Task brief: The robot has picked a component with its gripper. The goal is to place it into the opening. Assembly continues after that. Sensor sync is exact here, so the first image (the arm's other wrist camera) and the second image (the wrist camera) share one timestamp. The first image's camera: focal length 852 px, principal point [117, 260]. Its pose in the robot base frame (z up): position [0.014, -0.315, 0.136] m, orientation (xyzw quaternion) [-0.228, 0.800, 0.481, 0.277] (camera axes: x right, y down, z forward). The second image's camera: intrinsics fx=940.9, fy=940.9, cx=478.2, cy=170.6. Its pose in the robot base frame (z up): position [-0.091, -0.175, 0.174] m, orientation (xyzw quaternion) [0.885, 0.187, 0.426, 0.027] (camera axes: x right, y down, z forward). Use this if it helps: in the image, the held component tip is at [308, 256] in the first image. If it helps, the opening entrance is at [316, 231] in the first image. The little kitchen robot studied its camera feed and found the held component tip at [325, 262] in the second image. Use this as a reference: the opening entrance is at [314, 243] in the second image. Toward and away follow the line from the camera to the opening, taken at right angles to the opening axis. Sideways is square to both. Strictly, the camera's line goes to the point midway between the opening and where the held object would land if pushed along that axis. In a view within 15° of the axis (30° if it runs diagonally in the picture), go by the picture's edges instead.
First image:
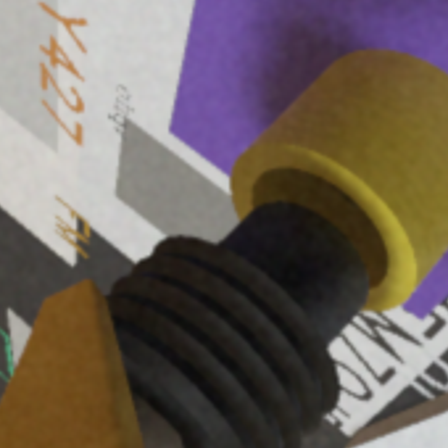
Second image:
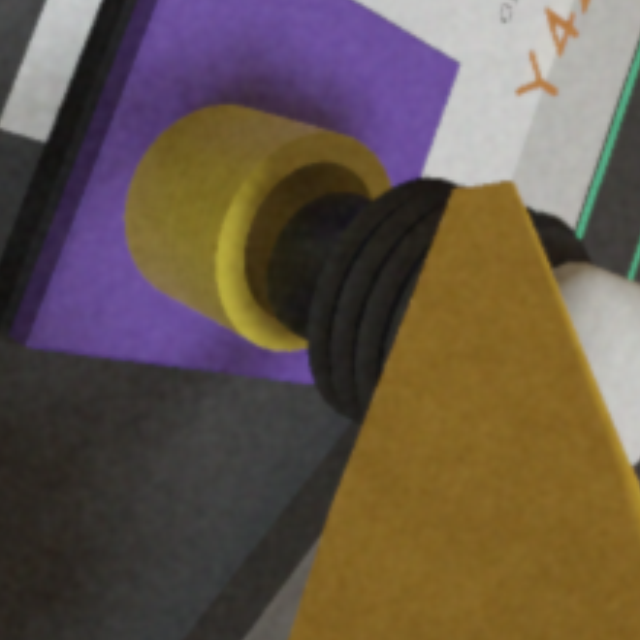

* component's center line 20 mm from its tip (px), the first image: [239, 328]
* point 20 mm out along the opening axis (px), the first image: [252, 302]
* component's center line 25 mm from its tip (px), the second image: [428, 309]
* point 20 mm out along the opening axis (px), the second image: [390, 273]
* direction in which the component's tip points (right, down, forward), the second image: [-0.75, -0.24, 0.62]
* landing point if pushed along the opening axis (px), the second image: [300, 252]
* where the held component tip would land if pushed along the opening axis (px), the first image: [329, 233]

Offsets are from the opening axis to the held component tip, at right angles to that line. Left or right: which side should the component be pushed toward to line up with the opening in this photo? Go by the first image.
left

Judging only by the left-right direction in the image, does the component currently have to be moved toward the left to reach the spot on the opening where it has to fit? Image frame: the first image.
Yes

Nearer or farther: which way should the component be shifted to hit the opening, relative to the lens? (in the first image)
Farther

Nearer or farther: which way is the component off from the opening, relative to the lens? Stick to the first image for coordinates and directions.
Nearer

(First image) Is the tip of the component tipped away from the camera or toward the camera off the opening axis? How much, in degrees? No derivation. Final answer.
1° away

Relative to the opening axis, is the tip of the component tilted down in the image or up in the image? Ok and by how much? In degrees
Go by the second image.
1° up

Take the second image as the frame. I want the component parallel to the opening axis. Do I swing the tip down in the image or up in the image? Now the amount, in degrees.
1° down
